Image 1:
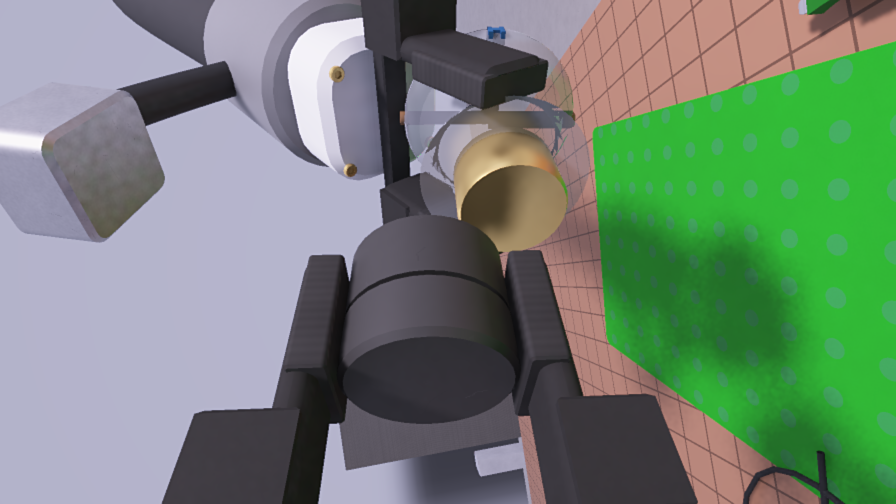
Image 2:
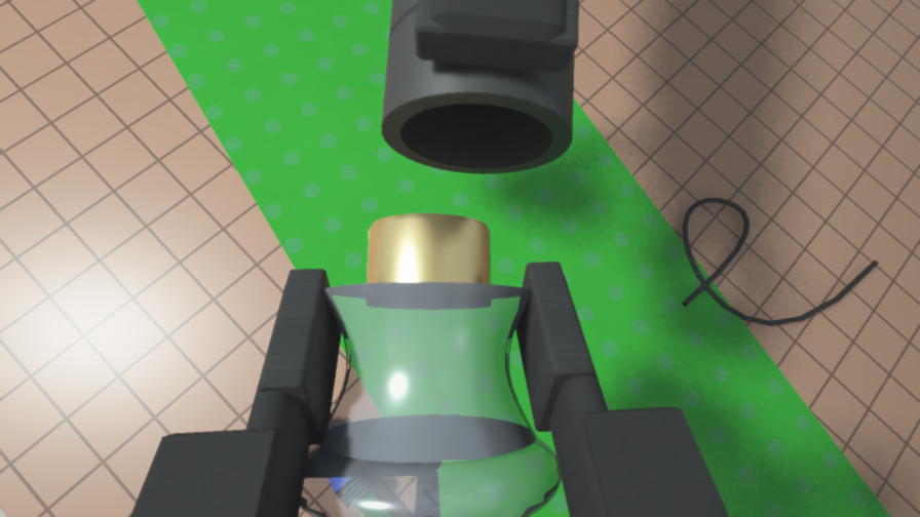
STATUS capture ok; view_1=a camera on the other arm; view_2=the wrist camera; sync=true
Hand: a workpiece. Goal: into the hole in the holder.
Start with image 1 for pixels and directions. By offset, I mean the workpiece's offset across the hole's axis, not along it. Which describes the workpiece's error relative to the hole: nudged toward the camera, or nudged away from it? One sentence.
It's nudged toward the camera.

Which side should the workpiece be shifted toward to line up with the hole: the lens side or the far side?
the far side

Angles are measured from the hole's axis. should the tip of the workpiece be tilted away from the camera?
yes

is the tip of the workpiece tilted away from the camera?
no

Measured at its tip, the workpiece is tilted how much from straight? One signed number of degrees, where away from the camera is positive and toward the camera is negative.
-3°

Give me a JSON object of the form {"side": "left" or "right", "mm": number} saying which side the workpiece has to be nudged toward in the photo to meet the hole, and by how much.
{"side": "left", "mm": 23.3}

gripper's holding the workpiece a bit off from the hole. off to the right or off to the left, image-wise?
to the right
